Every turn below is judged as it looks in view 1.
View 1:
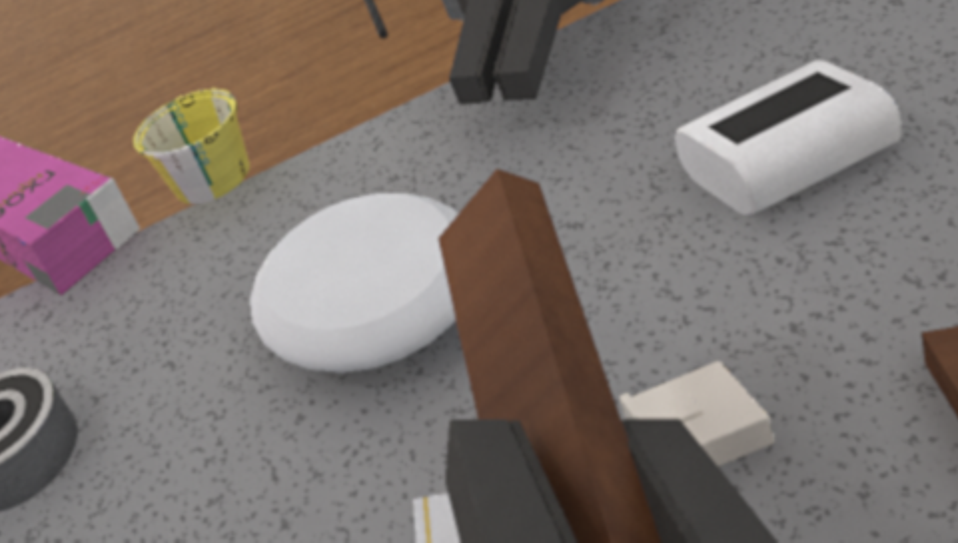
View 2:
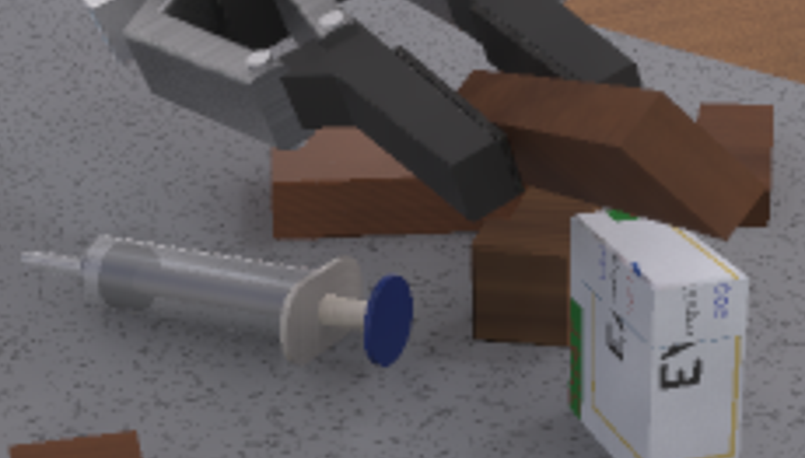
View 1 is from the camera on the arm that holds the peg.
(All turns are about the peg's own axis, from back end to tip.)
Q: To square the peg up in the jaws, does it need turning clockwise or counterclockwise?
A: Counterclockwise

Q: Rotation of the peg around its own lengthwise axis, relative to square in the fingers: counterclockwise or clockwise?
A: Clockwise
